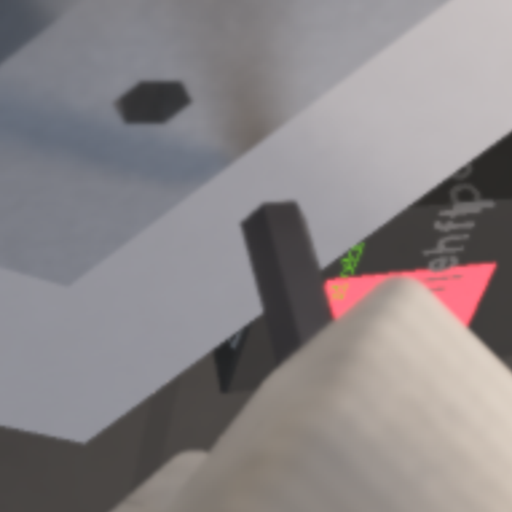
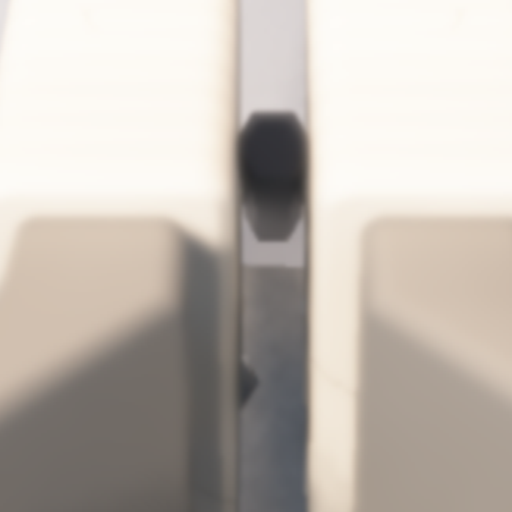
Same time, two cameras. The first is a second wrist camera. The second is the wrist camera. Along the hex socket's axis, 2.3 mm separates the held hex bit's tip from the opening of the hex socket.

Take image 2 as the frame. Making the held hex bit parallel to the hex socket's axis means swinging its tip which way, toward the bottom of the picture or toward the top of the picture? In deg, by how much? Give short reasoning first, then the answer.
Tip at (273, 217)
30 mm back along its center line: (273, 168)
If it were straight, that would be at (319, 151)
The difference has a component of 16.9 px toward the bottom of the picture
At about 22.26 px/mm, that's 16.9 / 22.26 = 0.8 mm
Its tail end leans asin(0.8 / 30) = 2° that way, so its tip points toward the top of the picture
Answer: Down, 2°
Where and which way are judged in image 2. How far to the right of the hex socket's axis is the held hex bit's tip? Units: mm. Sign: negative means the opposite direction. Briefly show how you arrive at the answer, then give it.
Tip at (273, 217), hex socket at (228, 380)
Gap along the axis ≈ 2.3 mm
Pushed straight in, it lands at (270, 221)
Its miss has a component of 42.2 px right
Scale that way ≈ 17.09 px/mm
Offset = 42.2 / 17.09 = 2.5 mm
Answer: 2.5
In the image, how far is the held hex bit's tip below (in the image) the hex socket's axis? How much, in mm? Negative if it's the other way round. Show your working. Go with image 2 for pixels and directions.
Tip at (273, 217), hex socket at (228, 380)
Gap along the axis ≈ 2.3 mm
Pushed straight in, it lands at (270, 221)
Its miss has a component of 159.6 px toward the top of the picture
Scale that way ≈ 17.22 px/mm
Offset = 159.6 / 17.22 = 9.3 mm
Answer: -9.3
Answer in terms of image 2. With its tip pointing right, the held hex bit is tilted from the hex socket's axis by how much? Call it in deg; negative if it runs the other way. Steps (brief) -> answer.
Tip at (273, 217)
30 mm back along its center line: (273, 168)
If it were straight, that would be at (319, 151)
The difference has a component of 46.0 px left
At about 22.31 px/mm, that's 46.0 / 22.31 = 2.1 mm
Its tail end leans asin(2.1 / 30) = 4° that way, so its tip points right
Answer: 4
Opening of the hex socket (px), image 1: (153, 102)
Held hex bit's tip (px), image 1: (272, 217)
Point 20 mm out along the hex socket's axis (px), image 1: (223, 474)
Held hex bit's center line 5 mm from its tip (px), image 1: (293, 294)
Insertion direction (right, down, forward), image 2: [-0.07, 0.19, 0.98]
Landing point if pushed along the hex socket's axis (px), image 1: (264, 182)
